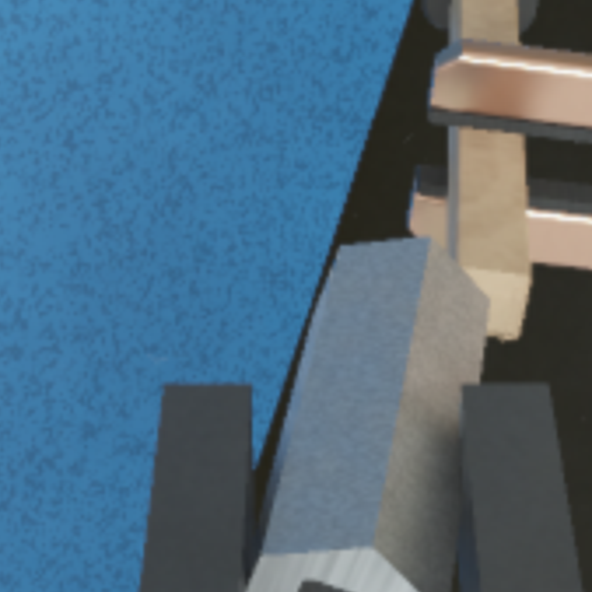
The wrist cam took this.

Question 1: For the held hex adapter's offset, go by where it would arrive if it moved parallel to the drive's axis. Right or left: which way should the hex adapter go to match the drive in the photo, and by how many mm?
Right, 7.2 mm
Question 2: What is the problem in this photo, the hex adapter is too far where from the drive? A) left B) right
A
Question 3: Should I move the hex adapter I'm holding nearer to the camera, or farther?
I should move it farther.
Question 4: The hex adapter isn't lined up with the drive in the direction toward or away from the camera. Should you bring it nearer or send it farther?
Farther
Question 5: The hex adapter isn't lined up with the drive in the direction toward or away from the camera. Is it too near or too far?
Too near
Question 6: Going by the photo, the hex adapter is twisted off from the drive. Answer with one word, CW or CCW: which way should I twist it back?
CCW
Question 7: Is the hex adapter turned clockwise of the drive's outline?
Yes.
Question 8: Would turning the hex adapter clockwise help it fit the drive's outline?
No.
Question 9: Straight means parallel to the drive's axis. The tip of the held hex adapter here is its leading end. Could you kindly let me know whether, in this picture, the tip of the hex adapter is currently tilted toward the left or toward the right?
The tip is tilted toward the right.
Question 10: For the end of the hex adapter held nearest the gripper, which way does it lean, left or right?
left
